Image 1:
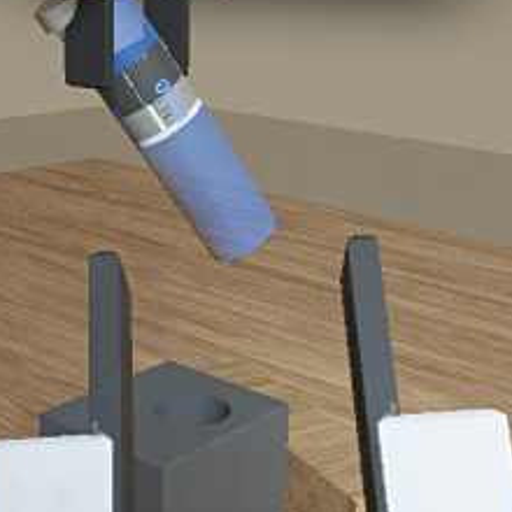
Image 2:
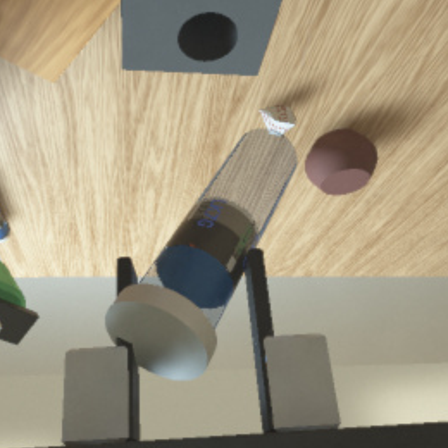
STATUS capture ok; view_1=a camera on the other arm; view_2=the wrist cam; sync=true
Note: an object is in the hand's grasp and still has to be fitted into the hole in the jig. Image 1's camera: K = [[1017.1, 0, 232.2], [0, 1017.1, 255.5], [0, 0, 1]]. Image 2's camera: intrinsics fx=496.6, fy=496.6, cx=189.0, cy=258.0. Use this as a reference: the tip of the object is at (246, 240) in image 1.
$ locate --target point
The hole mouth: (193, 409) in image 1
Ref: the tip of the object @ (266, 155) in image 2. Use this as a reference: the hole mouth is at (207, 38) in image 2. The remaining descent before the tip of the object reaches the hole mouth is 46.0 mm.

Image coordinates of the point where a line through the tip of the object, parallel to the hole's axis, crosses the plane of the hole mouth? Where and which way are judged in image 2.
(251, 49)

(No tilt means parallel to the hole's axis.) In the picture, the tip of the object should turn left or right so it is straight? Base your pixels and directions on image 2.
left

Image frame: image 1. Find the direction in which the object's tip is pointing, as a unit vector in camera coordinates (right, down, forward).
[0.52, 0.75, 0.42]

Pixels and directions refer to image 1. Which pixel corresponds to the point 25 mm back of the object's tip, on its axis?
(197, 168)

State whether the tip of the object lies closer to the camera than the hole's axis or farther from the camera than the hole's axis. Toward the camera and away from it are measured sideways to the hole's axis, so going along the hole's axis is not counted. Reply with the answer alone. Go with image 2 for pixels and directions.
farther

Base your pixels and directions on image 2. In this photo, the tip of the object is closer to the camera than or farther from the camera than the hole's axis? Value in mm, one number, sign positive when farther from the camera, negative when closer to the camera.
8

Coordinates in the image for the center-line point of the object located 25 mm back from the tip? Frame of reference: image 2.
(241, 198)

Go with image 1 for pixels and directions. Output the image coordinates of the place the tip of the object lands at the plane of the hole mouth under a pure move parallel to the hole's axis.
(241, 395)

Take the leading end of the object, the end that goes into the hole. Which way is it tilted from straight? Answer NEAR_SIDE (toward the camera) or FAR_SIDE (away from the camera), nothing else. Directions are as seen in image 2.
FAR_SIDE

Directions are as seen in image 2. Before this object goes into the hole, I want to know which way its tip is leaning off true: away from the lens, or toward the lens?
Away from the lens
